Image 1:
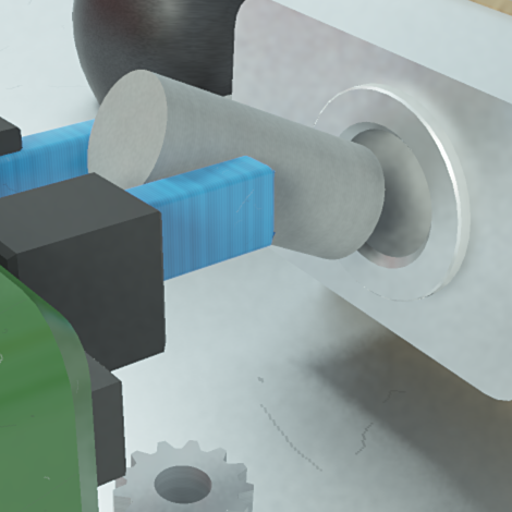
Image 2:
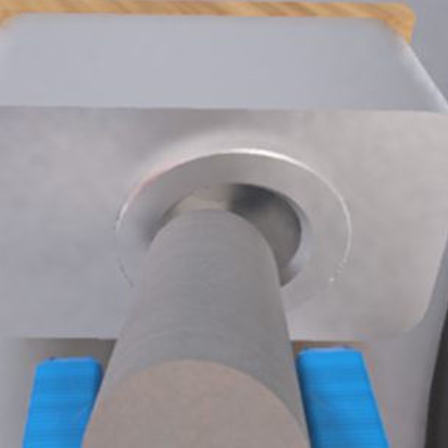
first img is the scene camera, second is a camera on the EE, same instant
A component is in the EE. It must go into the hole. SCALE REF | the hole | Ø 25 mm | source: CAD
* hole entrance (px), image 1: (377, 195)
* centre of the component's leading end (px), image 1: (340, 201)
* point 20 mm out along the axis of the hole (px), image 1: (294, 223)
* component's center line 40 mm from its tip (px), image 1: (173, 150)
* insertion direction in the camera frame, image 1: [0.83, -0.26, 0.49]
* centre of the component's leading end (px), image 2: (210, 274)
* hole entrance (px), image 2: (232, 245)
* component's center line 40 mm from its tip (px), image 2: (199, 415)
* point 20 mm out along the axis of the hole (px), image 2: (245, 346)
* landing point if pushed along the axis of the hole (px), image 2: (208, 250)
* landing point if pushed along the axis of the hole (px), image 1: (361, 194)
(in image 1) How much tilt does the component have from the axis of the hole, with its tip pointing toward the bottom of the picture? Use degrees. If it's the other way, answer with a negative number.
+25.1
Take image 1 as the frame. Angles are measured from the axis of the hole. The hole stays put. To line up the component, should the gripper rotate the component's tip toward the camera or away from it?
Rotate the tip 10.6° toward the camera.
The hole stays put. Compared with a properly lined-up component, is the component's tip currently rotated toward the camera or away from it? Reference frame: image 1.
The tip is rotated 10.6° away from the camera.
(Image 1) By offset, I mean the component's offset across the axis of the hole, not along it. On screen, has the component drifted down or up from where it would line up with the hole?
Up
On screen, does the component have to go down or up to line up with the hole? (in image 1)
Down
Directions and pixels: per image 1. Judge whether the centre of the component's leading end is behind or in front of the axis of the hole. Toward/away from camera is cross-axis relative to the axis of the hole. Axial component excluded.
behind
